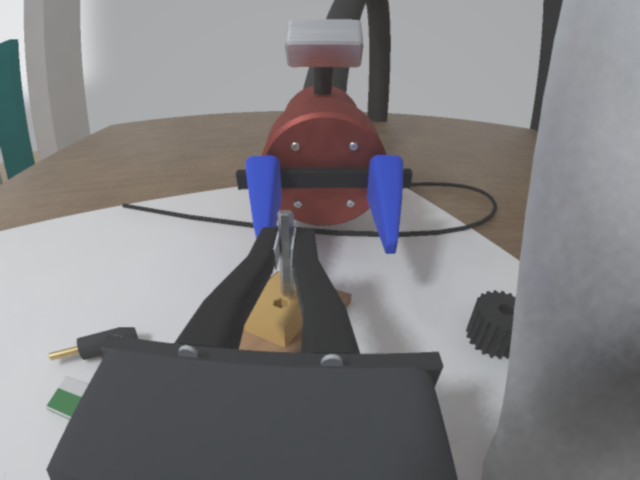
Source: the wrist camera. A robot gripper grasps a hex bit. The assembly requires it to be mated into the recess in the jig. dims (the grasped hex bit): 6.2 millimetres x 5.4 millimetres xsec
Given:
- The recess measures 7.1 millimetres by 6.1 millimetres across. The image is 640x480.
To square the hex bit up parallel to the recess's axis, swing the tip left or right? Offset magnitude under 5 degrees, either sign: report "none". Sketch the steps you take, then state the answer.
Tip at (287, 293)
30 mm back along its center line: (285, 233)
If it were straight, that would be at (285, 234)
The difference has a component of 0.2 px right
At about 2.48 px/mm, that's 0.2 / 2.48 = 0.1 mm
Its rear end leans asin(0.1 / 30) = 0° that way
Answer: none
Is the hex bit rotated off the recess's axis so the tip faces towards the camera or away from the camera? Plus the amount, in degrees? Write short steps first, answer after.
Tip at (287, 293)
30 mm back along its center line: (285, 233)
If it were straight, that would be at (285, 234)
The difference has a component of 1.5 px away from the camera
At about 1.18 px/mm, that's 1.5 / 1.18 = 1.3 mm
Its rear end leans asin(1.3 / 30) = 2° that way, so its tip points towards the camera
Answer: Towards, 2 degrees
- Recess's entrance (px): (281, 302)
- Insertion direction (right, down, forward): [-0.02, 0.87, 0.49]
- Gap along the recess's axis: 2.9 mm
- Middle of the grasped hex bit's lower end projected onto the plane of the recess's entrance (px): (288, 298)
